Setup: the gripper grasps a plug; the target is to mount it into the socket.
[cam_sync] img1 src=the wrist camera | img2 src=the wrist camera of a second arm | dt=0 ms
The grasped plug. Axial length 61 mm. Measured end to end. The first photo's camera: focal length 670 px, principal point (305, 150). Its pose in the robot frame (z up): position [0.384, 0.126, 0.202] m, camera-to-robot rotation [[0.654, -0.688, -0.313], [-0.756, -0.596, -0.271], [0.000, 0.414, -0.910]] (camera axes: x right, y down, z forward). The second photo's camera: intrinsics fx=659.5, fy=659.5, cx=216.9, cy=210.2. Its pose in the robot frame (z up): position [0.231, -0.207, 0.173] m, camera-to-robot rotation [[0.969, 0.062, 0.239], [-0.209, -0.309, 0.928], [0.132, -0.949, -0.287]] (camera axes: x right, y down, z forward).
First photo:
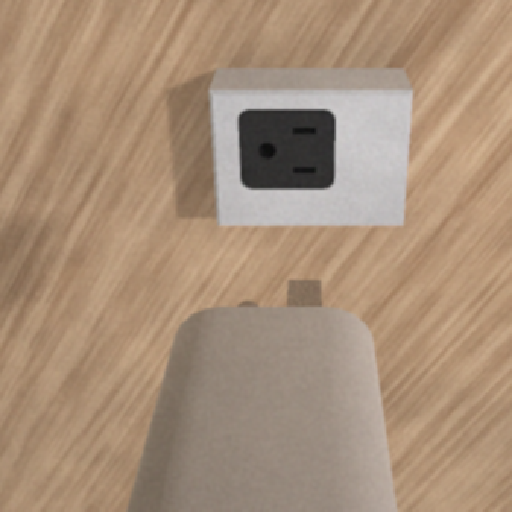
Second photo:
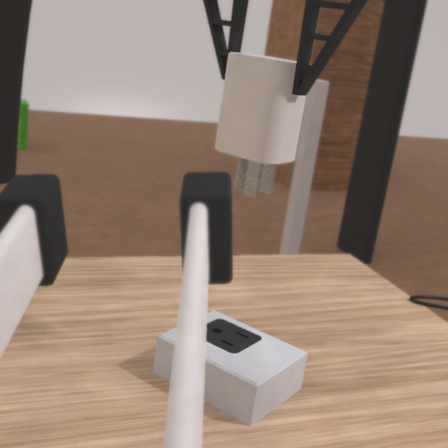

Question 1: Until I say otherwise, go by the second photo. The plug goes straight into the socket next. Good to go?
Yes. It's lined up and straight, so guide it straight in.

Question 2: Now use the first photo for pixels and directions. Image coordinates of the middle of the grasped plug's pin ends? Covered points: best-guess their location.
(278, 309)

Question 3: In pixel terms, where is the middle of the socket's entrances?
(287, 150)

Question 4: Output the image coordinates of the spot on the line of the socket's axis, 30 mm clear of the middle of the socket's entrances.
(284, 199)

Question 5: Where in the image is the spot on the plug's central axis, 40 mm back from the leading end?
(267, 484)

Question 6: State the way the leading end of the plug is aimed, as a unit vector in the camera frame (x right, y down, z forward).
[0.00, -0.40, 0.92]

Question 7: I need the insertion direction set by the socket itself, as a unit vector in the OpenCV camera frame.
[0.00, -0.41, 0.91]

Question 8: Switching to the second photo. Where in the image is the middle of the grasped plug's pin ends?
(248, 191)

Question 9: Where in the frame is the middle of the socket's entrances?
(226, 335)

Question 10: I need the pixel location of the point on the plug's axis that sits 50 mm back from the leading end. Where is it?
(266, 83)

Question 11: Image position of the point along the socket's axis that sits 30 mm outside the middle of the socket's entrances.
(234, 279)

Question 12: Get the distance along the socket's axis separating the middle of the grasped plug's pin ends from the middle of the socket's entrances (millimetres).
74.6 mm

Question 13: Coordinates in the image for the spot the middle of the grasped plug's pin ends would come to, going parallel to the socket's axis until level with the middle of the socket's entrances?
(226, 335)

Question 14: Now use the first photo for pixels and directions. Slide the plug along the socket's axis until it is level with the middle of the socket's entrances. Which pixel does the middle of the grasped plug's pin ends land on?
(287, 150)
